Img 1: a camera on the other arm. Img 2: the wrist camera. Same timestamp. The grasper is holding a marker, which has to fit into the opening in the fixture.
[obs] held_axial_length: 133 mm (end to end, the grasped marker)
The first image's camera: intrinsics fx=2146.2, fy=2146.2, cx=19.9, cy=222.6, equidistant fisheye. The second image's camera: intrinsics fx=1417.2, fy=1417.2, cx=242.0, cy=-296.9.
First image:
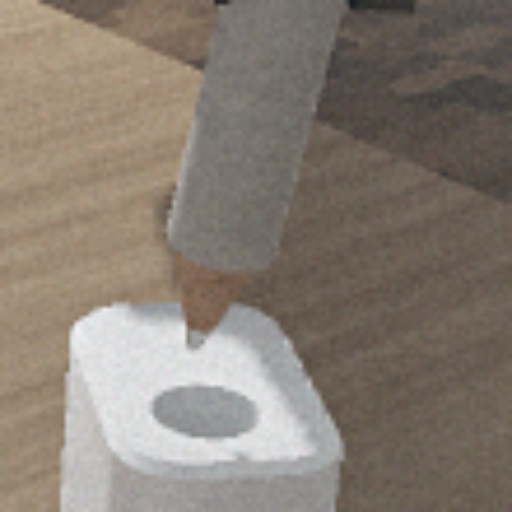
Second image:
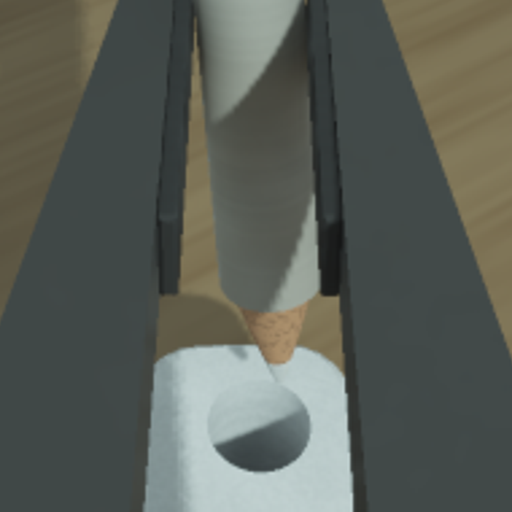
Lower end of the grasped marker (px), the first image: (192, 349)
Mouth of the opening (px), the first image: (205, 411)
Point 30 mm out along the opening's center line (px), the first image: (227, 178)
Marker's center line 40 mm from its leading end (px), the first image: (270, 50)
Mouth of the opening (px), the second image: (259, 424)
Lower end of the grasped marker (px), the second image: (279, 379)
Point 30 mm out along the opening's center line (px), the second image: (269, 252)
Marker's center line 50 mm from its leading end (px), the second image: (251, 21)
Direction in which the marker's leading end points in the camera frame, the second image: [0.07, 0.95, 0.29]
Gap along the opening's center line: 8.4 mm
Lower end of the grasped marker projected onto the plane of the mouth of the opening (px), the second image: (276, 424)
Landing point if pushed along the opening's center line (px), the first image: (187, 411)
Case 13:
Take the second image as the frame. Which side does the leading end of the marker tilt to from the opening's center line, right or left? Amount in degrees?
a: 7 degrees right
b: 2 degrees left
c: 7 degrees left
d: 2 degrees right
a
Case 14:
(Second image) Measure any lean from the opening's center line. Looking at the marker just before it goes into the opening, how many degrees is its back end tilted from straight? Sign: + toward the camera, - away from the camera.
-9°
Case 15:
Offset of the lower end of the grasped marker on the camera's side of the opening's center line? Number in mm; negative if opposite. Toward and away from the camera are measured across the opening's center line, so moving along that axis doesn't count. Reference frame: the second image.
-0.2
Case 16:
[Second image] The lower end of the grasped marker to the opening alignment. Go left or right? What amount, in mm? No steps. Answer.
Left, 2.2 mm
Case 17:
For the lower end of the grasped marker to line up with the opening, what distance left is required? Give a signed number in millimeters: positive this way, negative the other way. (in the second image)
2.2
